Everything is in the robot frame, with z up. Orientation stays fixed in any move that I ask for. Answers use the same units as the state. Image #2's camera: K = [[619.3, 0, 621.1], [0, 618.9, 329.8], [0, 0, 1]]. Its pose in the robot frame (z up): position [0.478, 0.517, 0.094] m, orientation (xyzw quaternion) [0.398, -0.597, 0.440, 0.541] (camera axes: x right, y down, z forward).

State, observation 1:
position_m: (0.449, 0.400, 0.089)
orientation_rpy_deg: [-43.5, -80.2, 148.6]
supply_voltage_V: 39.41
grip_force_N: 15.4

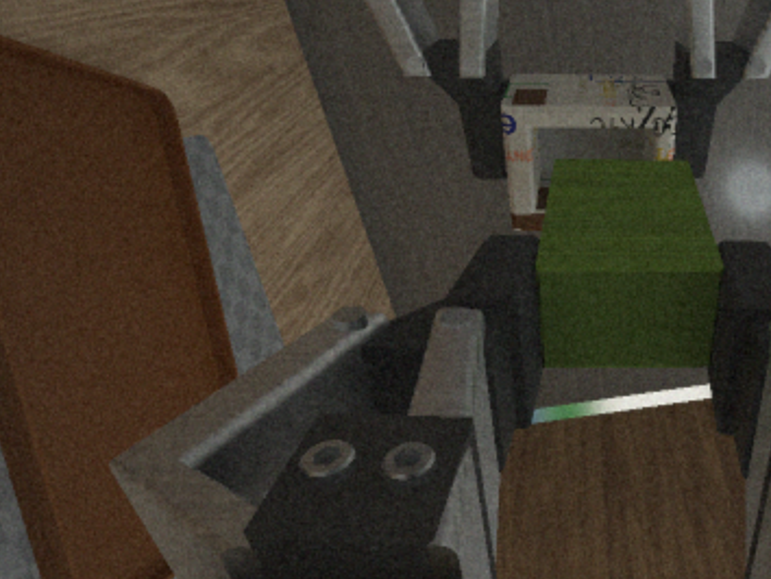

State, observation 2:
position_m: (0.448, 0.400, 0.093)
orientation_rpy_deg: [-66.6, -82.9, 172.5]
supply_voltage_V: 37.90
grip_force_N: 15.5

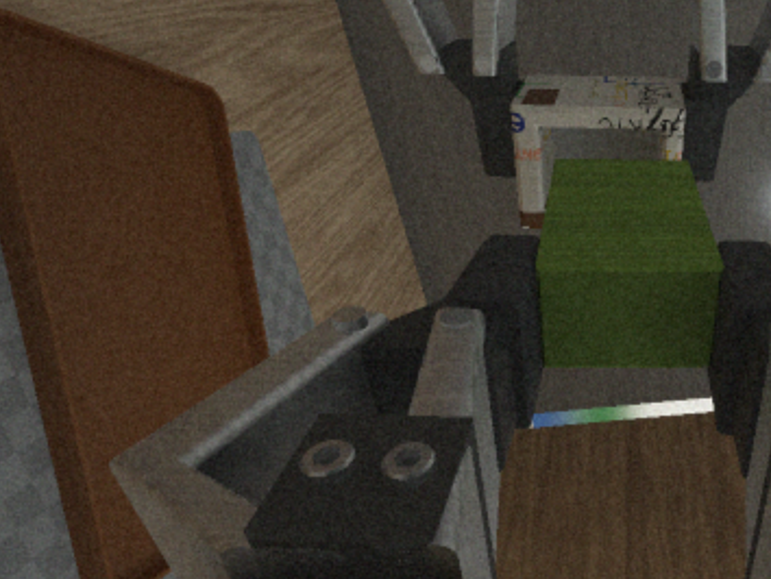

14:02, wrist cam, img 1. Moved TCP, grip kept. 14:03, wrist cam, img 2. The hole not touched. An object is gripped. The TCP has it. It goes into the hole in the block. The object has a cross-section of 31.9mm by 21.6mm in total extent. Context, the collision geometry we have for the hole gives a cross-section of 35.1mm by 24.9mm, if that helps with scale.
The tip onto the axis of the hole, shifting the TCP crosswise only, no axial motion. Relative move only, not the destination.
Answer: (-0.003, -0.001, -0.007)
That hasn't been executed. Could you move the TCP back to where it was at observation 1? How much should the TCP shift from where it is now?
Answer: (0.001, 0.000, -0.004)
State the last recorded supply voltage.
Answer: 37.90 V
